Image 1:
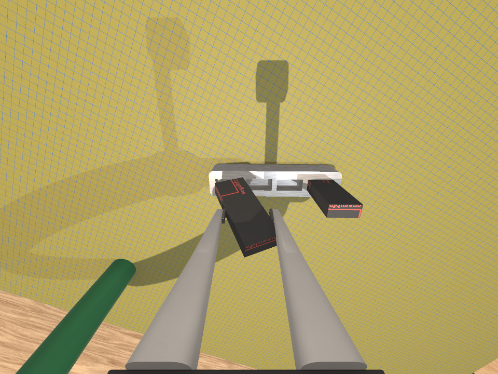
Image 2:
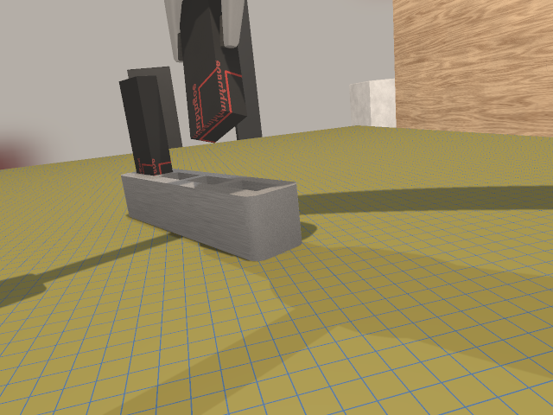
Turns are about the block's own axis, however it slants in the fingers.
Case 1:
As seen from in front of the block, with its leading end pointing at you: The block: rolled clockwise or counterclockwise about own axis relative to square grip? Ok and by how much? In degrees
Counterclockwise, 4°

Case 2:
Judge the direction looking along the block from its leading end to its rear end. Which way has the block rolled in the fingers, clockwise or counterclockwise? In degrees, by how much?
Counterclockwise, 4°
